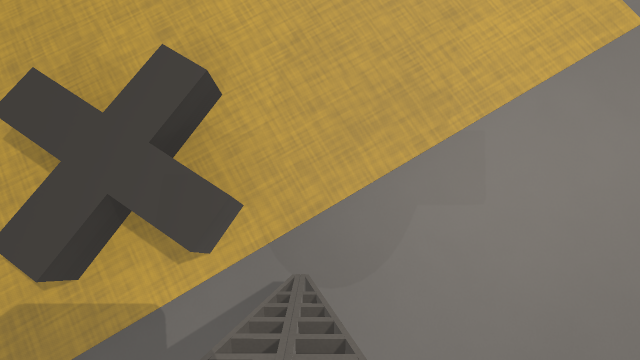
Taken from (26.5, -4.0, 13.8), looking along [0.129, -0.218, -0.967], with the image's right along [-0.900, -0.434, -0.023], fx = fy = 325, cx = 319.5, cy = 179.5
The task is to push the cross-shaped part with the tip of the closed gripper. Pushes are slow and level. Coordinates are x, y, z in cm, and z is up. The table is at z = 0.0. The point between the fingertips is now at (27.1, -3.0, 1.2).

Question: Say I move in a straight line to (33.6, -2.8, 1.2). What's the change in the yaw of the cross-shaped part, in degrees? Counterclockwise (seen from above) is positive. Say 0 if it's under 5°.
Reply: -10
